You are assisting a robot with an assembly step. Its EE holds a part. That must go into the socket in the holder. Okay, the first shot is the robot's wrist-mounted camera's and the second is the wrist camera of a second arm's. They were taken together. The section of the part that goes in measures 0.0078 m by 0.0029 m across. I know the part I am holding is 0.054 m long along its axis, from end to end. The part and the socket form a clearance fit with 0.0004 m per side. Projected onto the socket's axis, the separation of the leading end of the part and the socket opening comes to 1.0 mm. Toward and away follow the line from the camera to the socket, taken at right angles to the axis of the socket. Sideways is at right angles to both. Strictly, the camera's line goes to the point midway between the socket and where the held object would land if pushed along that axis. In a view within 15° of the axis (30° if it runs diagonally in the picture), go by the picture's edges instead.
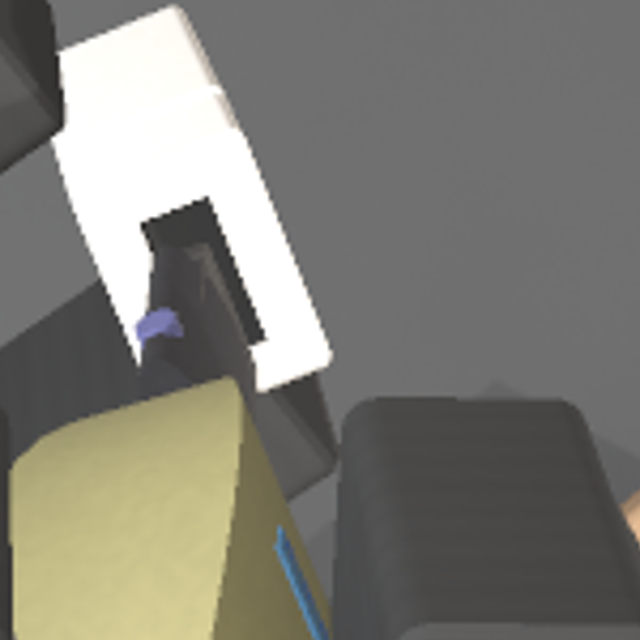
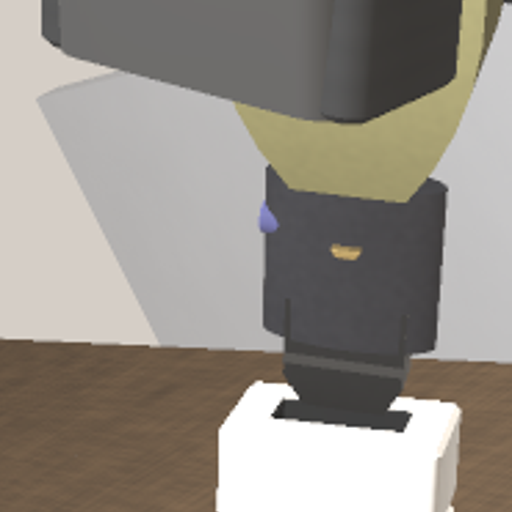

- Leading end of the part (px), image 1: (207, 292)
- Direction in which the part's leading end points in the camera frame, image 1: [0.13, -0.43, 0.89]
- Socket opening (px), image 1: (203, 282)
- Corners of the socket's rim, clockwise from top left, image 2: (284, 398), (411, 412), (401, 431), (272, 417)
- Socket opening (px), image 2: (342, 414)
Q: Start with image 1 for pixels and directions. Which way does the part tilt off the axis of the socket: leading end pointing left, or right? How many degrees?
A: Right, 12°
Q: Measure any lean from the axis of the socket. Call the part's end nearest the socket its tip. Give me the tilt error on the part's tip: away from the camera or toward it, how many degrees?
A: Toward the camera, 3°
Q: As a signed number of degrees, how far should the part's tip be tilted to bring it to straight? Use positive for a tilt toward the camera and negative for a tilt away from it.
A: -3°
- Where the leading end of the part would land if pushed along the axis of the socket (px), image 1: (204, 285)
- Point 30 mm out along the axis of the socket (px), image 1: (303, 537)
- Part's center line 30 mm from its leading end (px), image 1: (180, 618)
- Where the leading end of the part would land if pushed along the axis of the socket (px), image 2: (344, 415)
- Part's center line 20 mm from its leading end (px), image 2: (358, 127)
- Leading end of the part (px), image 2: (345, 401)
